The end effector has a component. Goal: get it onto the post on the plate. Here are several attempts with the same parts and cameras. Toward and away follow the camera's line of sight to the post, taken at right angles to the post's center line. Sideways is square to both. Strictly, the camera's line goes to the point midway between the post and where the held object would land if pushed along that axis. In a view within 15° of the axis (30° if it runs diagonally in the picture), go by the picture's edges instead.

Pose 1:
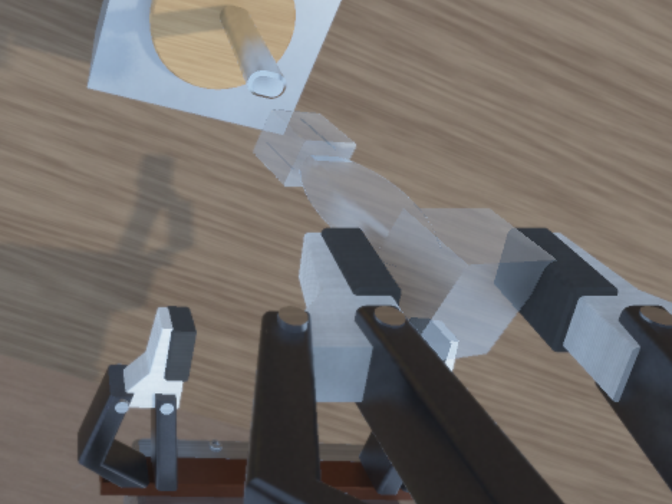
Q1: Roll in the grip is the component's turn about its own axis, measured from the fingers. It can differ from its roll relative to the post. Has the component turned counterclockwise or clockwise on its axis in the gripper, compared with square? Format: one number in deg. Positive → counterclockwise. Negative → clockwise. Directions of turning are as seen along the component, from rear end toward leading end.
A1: -17
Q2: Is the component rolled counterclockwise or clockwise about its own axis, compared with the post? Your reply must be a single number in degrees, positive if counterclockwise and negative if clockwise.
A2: -1
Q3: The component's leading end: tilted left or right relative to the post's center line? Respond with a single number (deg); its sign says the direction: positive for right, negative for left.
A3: -16
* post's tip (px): (267, 86)
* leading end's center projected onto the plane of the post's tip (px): (268, 93)

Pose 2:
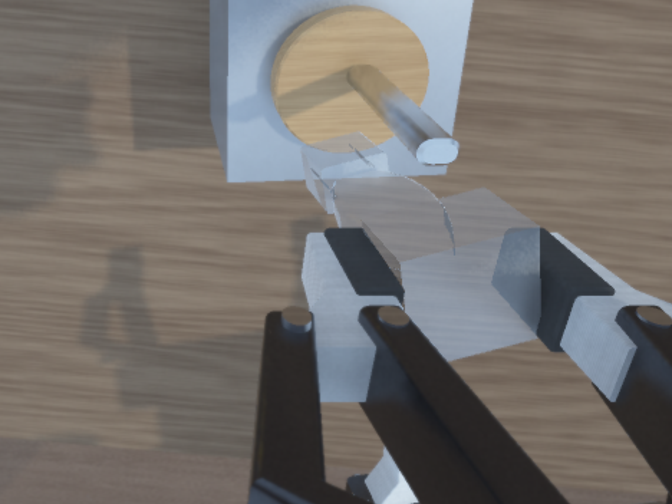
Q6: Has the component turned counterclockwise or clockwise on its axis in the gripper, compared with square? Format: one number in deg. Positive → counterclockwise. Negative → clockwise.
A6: 14
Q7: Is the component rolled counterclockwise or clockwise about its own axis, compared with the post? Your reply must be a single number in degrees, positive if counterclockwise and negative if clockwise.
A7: 11
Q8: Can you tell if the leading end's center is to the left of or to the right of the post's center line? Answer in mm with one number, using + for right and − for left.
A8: -22.7
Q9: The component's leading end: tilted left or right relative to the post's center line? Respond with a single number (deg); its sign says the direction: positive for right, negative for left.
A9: -7
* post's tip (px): (440, 154)
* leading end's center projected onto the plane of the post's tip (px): (330, 155)

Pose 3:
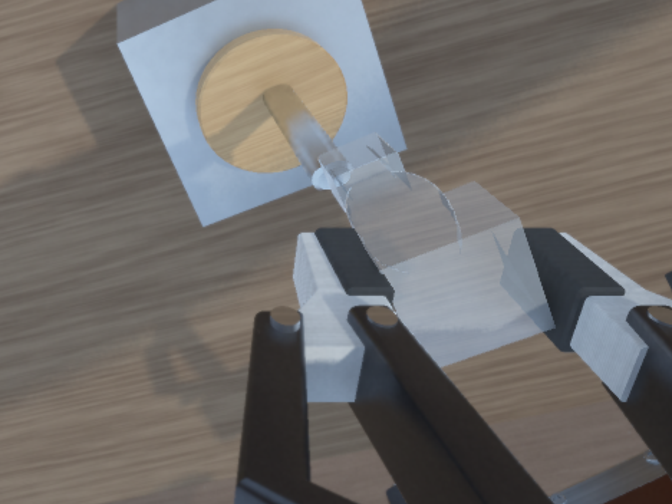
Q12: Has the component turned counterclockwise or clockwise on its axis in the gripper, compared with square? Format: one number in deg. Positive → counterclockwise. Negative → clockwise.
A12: 26
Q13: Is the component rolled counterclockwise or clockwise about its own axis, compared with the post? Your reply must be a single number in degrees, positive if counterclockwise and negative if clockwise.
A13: 2
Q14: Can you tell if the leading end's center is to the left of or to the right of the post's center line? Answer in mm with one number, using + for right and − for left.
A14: 6.6
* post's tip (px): (334, 178)
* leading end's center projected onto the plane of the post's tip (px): (351, 160)

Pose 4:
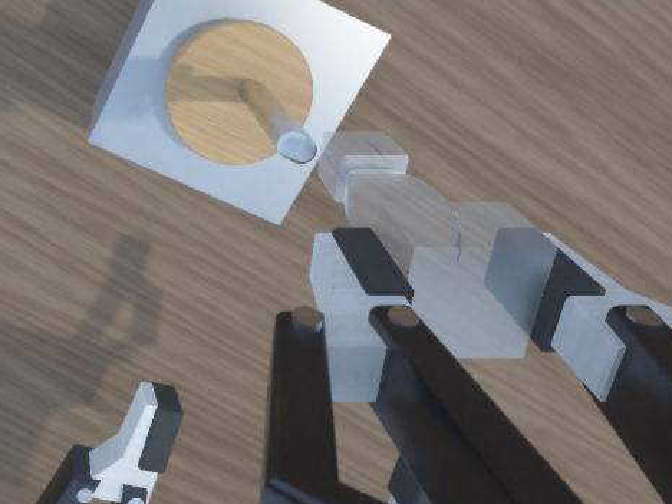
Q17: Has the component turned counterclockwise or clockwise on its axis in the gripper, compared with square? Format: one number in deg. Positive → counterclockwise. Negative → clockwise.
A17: 0
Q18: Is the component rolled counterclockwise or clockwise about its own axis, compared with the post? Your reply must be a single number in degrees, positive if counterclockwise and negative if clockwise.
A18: 25
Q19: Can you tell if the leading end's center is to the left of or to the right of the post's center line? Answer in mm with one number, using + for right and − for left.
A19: 12.4
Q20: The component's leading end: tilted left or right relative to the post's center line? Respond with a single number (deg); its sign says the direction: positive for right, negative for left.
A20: -1
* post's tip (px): (298, 149)
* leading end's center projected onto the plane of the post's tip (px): (342, 145)

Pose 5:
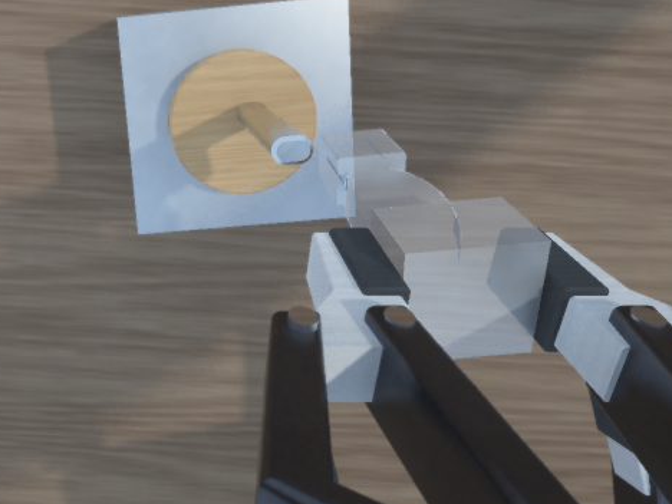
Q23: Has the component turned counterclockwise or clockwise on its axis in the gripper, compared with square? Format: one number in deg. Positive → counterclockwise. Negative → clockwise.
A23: 6
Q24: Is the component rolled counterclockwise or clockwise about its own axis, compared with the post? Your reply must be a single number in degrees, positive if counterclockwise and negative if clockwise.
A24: 0
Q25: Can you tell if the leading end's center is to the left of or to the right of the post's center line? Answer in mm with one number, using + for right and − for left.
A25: 14.1
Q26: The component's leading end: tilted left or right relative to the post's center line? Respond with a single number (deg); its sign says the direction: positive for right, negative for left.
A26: -2
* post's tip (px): (293, 151)
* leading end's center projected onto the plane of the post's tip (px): (344, 149)
